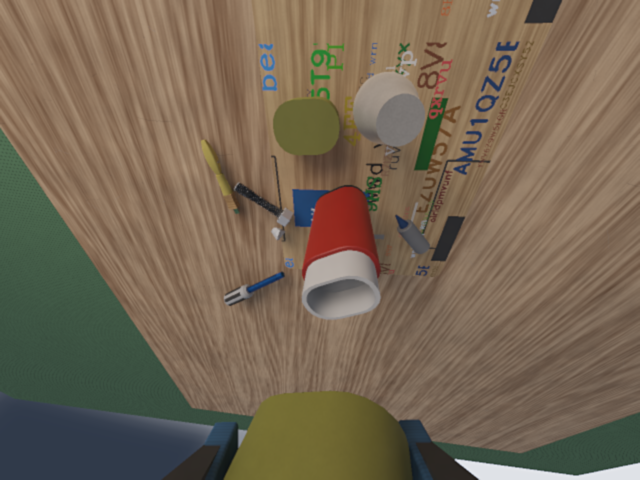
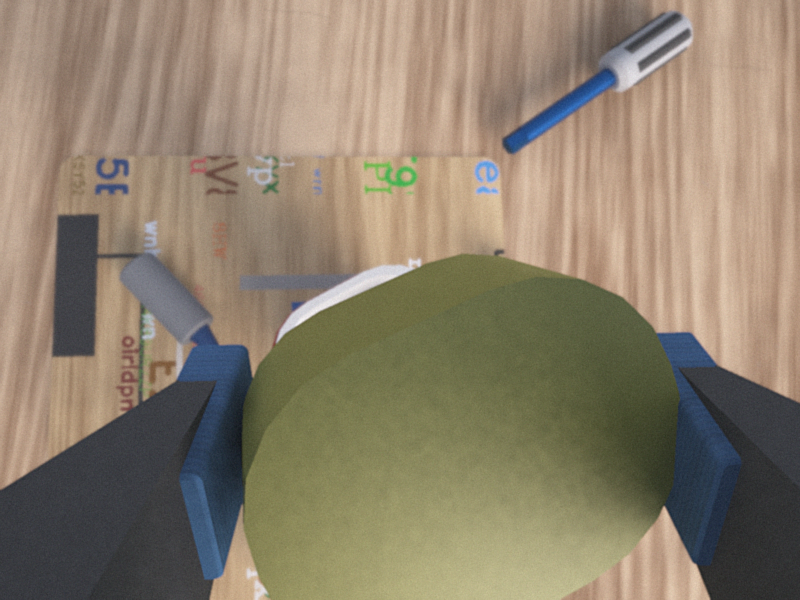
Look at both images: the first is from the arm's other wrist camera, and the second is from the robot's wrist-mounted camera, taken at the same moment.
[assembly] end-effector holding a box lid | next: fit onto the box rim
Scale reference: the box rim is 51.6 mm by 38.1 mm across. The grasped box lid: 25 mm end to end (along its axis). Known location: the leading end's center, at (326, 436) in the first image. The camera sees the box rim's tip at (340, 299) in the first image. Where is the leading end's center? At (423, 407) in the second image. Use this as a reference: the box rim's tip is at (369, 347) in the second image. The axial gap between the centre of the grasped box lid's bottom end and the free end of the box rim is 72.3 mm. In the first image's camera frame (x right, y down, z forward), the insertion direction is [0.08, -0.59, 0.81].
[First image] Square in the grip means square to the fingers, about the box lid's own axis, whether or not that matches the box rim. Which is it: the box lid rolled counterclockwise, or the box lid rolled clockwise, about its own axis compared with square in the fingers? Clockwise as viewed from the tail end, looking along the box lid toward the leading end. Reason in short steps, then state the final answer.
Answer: Across its leading end, its midline runs from (262, 435) to (406, 437)
Square in the fingers, that would run from (256, 417) to (408, 458)
So it's rolled about 20° counterclockwise
Answer: Counterclockwise
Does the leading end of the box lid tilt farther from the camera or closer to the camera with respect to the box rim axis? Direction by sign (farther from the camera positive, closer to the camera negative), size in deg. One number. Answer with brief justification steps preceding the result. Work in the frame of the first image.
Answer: If it were straight, the box lid would be seen about 78° from end-on
It's seen about 60° from end-on
Its tail end leans 78 - 60 = 18° closer to the camera, so its leading end points farther from the camera
Answer: 18
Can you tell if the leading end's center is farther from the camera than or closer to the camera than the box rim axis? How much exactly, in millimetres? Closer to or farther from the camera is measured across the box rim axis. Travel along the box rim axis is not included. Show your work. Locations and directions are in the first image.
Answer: Leading end at (326, 436), box rim at (340, 299)
Gap along the axis ≈ 72.3 mm
Pushed straight on, it lands at (333, 285)
Its miss has a component of 14.1 px closer to the camera
Scale that way ≈ 1.04 px/mm
Offset = 14.1 / 1.04 = 13.6 mm
Answer: Closer, 13.6 mm
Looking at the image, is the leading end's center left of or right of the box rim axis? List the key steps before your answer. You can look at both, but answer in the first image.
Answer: Leading end at (326, 436), box rim at (340, 299)
Gap along the axis ≈ 72.3 mm
Pushed straight on, it lands at (333, 285)
Its miss has a component of 7.1 px left
Scale that way ≈ 1.56 px/mm
Offset = 7.1 / 1.56 = 4.6 mm
Answer: Left
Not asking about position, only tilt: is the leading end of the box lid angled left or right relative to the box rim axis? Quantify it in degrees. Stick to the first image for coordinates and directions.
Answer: Right, 8°
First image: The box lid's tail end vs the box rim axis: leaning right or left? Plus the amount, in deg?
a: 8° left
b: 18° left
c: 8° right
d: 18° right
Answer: a
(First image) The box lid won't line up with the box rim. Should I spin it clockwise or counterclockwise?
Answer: Spin it 4° counterclockwise.
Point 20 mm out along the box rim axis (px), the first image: (339, 327)
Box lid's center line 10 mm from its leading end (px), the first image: (320, 471)
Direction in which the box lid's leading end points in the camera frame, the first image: [0.23, -0.30, 0.93]
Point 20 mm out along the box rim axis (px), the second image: (373, 343)
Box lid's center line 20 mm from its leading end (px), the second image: (467, 460)
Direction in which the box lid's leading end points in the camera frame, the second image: [-0.25, -0.18, 0.95]
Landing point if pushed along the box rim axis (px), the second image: (388, 397)
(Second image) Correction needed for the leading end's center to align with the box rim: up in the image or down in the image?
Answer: Up
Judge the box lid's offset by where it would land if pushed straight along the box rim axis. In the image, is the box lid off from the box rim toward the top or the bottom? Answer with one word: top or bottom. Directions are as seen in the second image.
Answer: bottom
